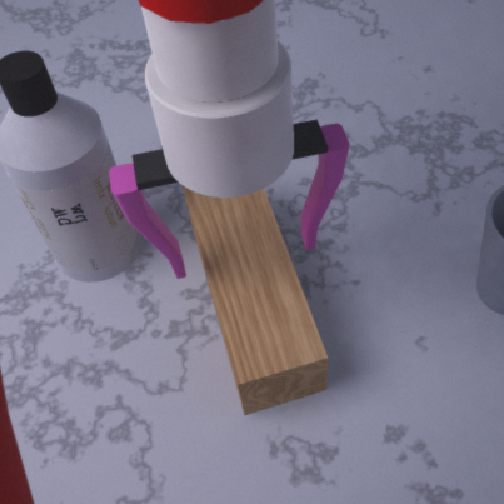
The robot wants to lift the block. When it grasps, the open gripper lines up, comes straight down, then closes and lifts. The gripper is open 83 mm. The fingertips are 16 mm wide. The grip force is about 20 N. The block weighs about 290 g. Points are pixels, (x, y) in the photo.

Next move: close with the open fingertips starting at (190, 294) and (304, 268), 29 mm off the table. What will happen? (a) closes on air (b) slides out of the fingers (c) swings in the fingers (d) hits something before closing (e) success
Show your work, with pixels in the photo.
Way in: clear.
The fingers overlap it by 20 mm from their tips.
Width at the pads: 58 mm
Once gripped, the pads press on it head-on.
Weight: about 290 g
Center of mass: (250, 282), 3 mm horizontally from the middle of where it's gripped
The pads can hold that.
Answer: e
